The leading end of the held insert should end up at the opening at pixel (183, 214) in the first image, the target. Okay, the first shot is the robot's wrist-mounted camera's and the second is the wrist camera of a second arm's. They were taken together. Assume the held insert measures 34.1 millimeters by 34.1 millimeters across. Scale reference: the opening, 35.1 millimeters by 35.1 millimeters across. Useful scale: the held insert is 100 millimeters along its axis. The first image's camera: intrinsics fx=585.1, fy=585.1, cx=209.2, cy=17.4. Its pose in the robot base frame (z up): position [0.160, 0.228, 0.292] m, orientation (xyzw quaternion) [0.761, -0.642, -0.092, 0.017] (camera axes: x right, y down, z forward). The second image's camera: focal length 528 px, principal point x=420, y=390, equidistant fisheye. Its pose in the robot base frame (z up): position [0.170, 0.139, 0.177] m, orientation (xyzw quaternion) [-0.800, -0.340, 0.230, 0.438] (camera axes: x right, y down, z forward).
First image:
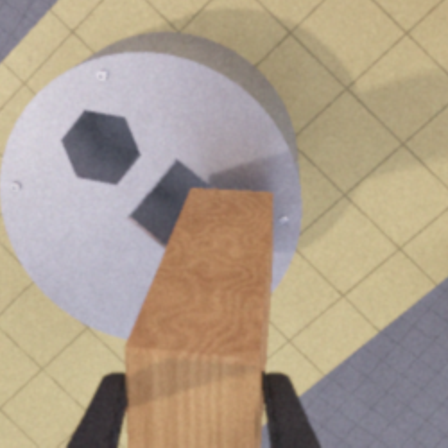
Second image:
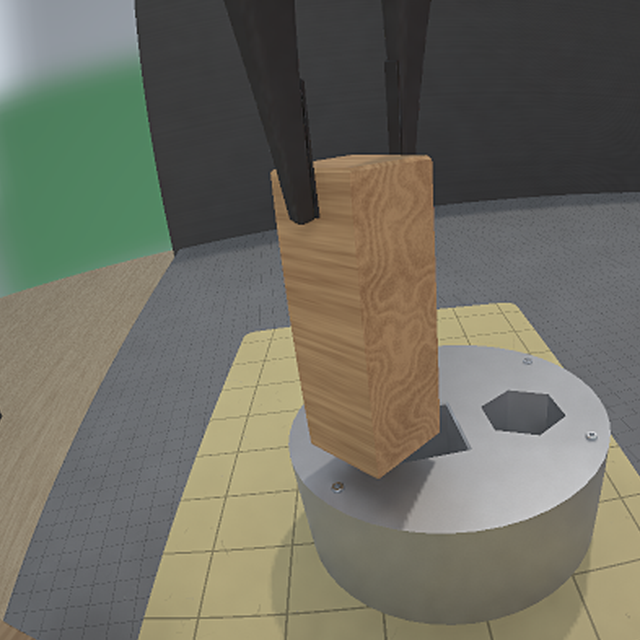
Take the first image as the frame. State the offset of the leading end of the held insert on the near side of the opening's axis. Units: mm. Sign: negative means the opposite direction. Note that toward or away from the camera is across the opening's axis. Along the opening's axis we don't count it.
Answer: 5.1
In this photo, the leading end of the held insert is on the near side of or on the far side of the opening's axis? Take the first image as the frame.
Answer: Near side
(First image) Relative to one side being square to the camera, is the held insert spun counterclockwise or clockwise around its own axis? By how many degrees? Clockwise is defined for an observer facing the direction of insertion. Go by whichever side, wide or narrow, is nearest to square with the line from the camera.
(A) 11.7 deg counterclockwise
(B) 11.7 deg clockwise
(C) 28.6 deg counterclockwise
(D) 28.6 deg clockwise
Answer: A
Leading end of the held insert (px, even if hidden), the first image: x=232, y=228
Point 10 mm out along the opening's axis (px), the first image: x=180, y=226
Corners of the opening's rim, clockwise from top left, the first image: x=177, y=160, x=240, y=211, x=190, y=267, x=129, y=217
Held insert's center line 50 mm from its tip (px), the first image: x=216, y=299
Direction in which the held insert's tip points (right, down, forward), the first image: [0.14, -0.13, 0.98]
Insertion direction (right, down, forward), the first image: [0.12, -0.14, 0.98]
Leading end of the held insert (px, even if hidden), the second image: x=375, y=440
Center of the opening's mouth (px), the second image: x=415, y=431
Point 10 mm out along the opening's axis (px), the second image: x=413, y=411
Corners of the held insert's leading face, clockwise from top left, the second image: x=315, y=445, x=373, y=408, x=436, y=434, x=378, y=478
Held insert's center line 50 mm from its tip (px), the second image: x=363, y=314
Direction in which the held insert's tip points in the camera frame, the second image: [0.04, 0.86, 0.50]
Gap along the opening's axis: 9.1 mm
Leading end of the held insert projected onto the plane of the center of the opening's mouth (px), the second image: x=378, y=459
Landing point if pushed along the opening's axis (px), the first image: x=233, y=217
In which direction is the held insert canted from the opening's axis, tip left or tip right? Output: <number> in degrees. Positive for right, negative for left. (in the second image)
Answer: -1.7
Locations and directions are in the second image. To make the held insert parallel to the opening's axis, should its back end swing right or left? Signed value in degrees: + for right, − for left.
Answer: -1.7
